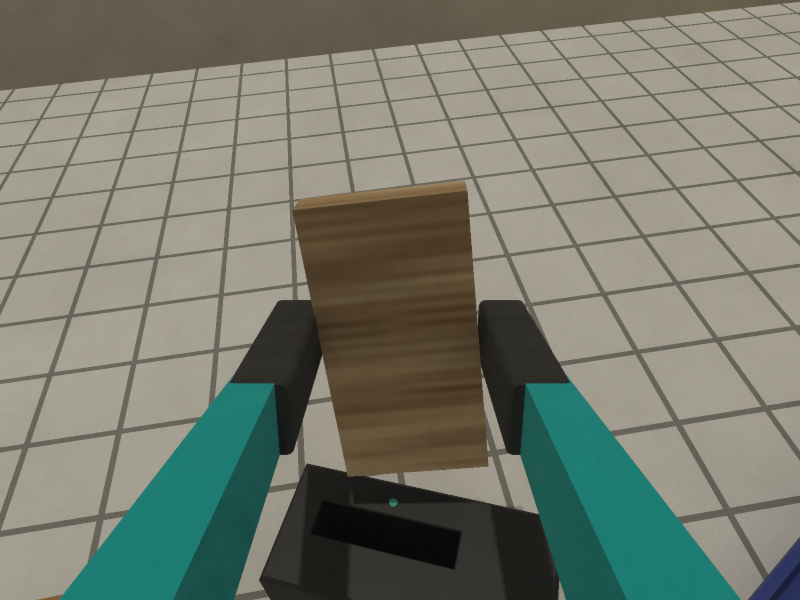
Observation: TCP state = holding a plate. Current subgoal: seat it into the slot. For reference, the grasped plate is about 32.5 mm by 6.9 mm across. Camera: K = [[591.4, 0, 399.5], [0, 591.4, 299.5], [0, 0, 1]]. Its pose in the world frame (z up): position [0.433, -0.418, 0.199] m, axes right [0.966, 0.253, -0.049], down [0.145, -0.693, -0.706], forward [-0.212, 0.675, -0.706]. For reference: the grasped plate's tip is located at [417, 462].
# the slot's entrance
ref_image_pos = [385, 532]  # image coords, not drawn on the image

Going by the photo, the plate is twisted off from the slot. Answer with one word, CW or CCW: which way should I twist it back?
CW

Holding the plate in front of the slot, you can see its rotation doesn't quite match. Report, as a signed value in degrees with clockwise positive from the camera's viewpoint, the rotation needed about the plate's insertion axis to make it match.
+14.4 degrees

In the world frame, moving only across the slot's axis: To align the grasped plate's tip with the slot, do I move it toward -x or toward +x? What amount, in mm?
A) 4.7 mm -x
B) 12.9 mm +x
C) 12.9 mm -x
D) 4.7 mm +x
A
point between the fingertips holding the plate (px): [399, 328]

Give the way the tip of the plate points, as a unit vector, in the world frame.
[0.16, -0.30, -0.94]
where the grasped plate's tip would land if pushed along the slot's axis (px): [418, 483]

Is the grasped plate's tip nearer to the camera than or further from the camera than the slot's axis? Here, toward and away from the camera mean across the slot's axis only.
further

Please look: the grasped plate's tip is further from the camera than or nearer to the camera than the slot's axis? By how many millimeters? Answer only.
further, 11.4 mm
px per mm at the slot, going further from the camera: 4.2
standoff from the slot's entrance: 10.1 mm
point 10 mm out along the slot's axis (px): [382, 513]

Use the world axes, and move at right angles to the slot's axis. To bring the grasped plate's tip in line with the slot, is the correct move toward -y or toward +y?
-y

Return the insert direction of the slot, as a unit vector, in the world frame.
[0.00, 0.00, -1.00]
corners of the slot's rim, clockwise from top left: [322, 499], [460, 531], [453, 568], [310, 533]
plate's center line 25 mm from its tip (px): [404, 372]

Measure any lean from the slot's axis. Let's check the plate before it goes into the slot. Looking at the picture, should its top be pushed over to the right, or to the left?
Right

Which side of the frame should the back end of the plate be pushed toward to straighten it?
Right

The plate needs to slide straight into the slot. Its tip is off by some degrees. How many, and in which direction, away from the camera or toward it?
19.8 degrees, toward the camera.
